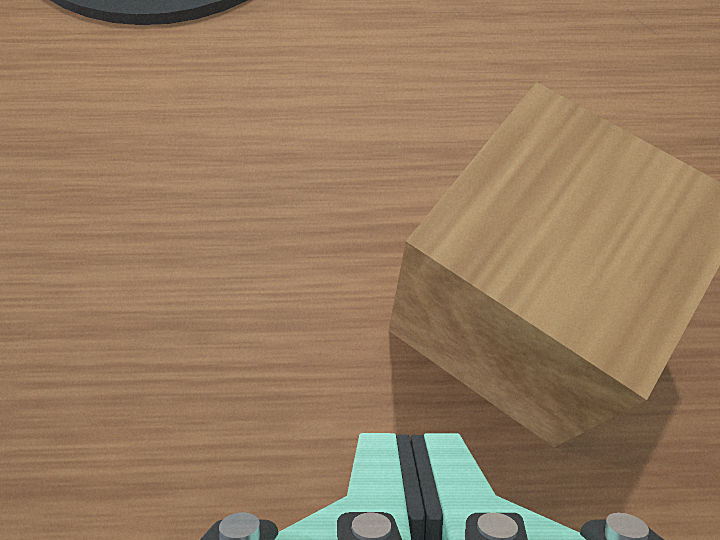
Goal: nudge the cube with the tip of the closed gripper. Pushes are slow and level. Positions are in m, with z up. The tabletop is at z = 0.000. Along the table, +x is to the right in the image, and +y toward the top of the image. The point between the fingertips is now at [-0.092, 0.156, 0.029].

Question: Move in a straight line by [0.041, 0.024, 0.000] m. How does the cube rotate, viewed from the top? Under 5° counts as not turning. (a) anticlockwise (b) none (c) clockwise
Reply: a

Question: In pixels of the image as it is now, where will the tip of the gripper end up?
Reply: [630, 338]

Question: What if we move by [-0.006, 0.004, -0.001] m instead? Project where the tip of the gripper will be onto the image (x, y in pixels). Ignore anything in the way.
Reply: [373, 452]

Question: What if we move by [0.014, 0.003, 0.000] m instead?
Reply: [490, 457]

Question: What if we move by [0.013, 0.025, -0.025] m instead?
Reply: [452, 370]

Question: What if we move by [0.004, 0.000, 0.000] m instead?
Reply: [432, 475]

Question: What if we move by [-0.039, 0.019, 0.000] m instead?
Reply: [179, 361]
